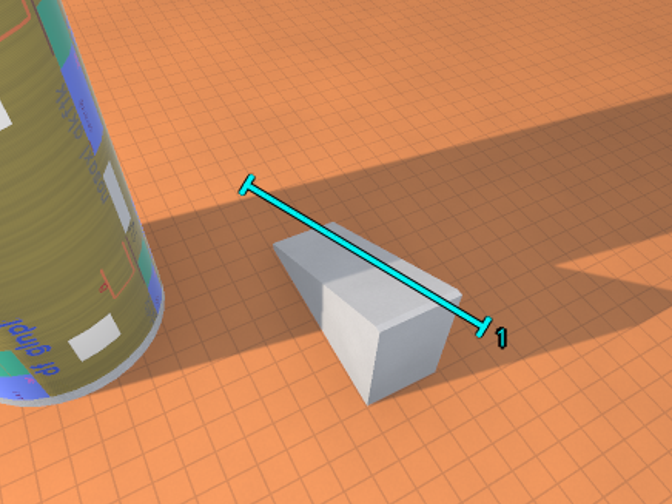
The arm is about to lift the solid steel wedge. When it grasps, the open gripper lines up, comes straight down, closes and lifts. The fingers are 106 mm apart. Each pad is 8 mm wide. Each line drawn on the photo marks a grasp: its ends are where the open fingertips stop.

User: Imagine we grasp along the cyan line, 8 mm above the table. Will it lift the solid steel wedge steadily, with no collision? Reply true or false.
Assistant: false
